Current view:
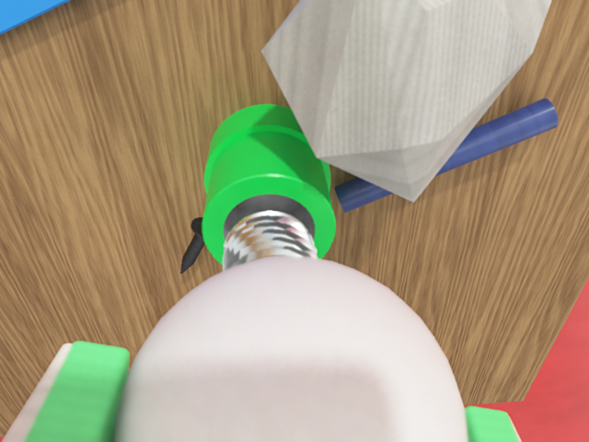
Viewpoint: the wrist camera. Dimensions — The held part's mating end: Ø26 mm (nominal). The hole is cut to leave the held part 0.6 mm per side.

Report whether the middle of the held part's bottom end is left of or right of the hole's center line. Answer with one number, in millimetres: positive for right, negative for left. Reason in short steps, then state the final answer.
Leading end at (268,248), hole at (269,232)
Gap along the axis ≈ 5.9 mm
Pushed straight in, it lands at (268,235)
Its miss has a component of 1.1 px left
Scale that way ≈ 3.38 px/mm
Offset = 1.1 / 3.38 = 0.3 mm
Answer: -0.3
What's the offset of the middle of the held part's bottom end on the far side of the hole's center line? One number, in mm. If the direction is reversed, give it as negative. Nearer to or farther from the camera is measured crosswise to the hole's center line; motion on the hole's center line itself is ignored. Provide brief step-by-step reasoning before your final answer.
Leading end at (268,248), hole at (269,232)
Gap along the axis ≈ 5.9 mm
Pushed straight in, it lands at (268,235)
Its miss has a component of 3.4 px away from the camera
Scale that way ≈ 2.64 px/mm
Offset = 3.4 / 2.64 = 1.3 mm
Answer: 1.3
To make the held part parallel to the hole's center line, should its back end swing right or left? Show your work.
Leading end at (268,248)
50 mm back along its center line: (285,382)
If it were straight, that would be at (272,414)
The difference has a component of 13.8 px right
At about 5.24 px/mm, that's 13.8 / 5.24 = 2.6 mm
Its back end leans asin(2.6 / 50) = 3° that way, so its leading end points left
Answer: left
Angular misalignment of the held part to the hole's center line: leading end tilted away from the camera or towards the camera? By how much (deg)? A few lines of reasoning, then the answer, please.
If it were straight, the held part would be seen about 41° from end-on
It's seen about 30° from end-on
Its back end leans 41 - 30 = 11° towards the camera, so its leading end points away from the camera
Answer: 11° away
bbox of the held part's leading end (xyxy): [227, 211, 309, 282]
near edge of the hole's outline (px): (268,194)
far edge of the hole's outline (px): (270,266)
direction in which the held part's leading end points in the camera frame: [-0.12, -0.44, 0.89]
